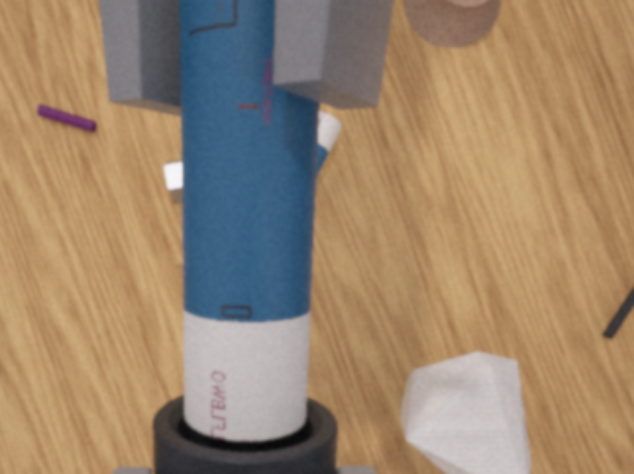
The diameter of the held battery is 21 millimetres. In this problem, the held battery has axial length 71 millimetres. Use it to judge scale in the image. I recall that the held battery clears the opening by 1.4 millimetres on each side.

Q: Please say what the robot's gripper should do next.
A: It's lined up and straight, so push it straight in.
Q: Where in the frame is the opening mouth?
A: (245, 416)
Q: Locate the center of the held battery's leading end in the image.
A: (245, 415)
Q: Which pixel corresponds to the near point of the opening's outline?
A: (244, 447)
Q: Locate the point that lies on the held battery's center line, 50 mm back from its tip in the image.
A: (250, 110)
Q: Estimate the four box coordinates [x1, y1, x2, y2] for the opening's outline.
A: [177, 392, 313, 447]
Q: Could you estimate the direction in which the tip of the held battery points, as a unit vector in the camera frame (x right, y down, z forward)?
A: [-0.01, 0.97, 0.25]
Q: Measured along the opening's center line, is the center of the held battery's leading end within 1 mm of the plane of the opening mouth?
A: Yes
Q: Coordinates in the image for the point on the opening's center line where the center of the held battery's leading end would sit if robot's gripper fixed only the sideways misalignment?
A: (245, 415)
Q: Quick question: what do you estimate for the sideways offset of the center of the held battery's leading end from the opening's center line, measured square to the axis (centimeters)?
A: 0.00 cm
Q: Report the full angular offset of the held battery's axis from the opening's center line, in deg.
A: 0°
